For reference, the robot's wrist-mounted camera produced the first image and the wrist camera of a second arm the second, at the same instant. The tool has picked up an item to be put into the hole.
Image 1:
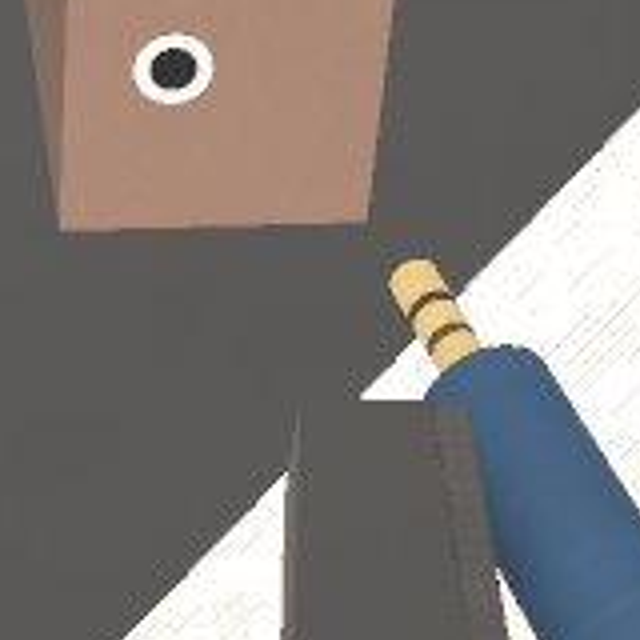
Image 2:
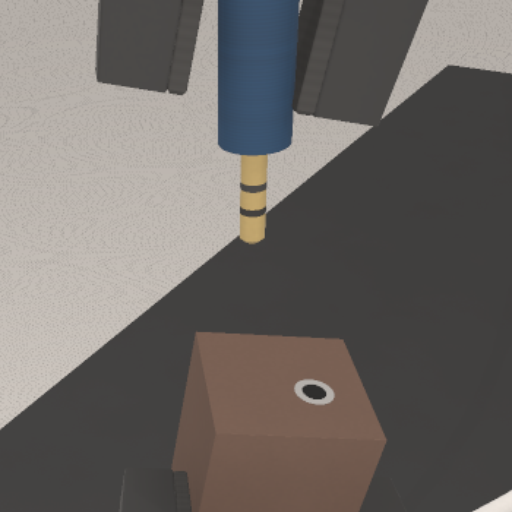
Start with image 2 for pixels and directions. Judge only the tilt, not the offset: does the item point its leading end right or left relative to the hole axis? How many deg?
right, 9 deg
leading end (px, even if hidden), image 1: (410, 274)
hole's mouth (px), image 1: (173, 69)
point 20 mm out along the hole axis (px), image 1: (208, 212)
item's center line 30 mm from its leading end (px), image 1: (584, 566)
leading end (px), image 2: (252, 239)
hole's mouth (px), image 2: (314, 392)
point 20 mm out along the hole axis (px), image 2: (347, 282)
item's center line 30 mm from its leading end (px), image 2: (258, 9)
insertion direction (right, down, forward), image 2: [-0.09, 0.78, 0.62]
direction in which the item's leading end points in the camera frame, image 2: [0.07, 0.80, 0.60]
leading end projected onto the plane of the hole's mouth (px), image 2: (222, 376)
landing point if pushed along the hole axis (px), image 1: (346, 96)

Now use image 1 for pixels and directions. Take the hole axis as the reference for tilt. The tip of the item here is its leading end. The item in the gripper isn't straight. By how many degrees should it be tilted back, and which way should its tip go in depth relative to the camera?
5°, tip away from the camera

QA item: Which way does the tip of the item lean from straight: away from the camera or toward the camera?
The tip leans 5° toward the camera.

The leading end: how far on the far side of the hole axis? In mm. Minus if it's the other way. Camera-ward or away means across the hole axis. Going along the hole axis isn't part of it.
7.3

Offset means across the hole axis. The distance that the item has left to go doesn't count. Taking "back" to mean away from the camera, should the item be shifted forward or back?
forward
